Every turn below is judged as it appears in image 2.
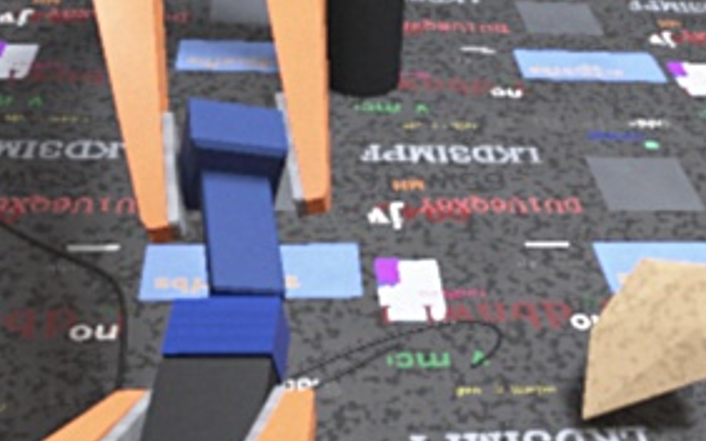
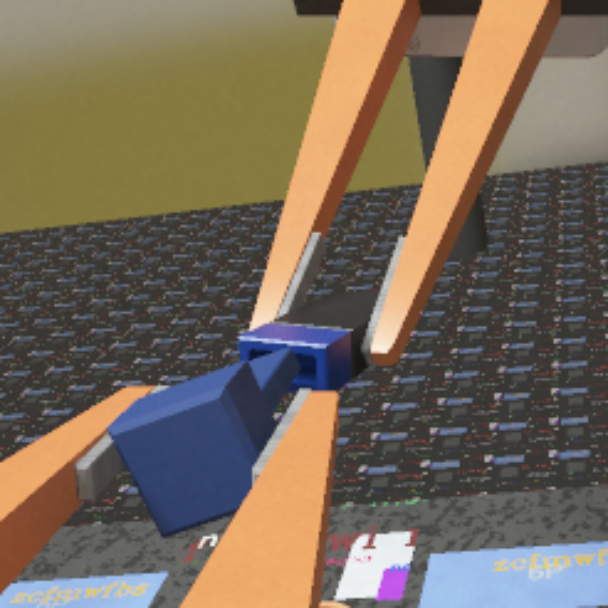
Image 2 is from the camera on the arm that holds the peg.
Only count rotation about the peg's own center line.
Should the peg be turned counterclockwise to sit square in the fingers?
no
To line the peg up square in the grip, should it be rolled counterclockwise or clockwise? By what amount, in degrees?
22 degrees clockwise
